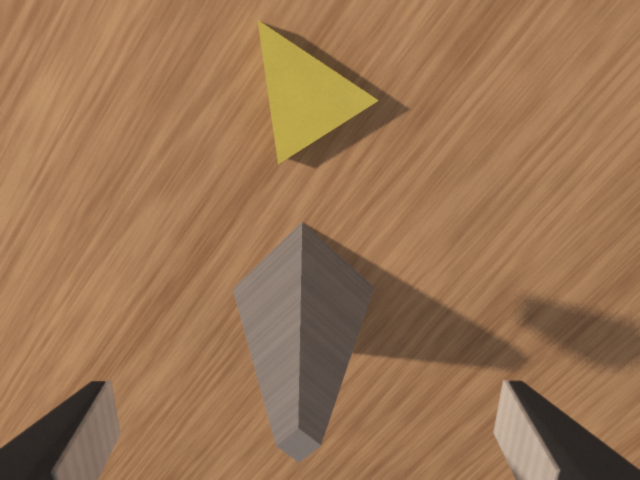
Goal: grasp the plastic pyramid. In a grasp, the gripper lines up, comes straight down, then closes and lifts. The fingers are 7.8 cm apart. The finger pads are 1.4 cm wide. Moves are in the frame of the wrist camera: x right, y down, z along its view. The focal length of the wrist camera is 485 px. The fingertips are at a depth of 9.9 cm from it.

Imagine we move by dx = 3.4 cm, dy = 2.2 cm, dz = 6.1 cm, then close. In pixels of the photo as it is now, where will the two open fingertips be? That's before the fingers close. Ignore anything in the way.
(297, 408) and (531, 407)

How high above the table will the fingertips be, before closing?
8.4 cm

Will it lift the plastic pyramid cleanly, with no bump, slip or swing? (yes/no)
no

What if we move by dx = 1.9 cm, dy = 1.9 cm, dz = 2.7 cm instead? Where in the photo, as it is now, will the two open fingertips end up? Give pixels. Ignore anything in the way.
(234, 442) and (532, 441)

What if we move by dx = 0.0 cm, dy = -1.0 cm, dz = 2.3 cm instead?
(155, 334) and (464, 334)

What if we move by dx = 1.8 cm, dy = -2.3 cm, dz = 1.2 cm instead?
(216, 287) and (554, 288)
